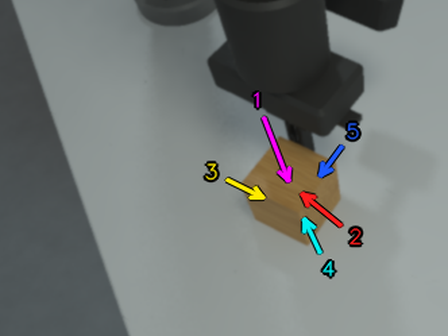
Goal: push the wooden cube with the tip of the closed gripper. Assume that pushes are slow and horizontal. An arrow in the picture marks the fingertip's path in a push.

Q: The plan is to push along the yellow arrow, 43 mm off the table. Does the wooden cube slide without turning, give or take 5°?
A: No.
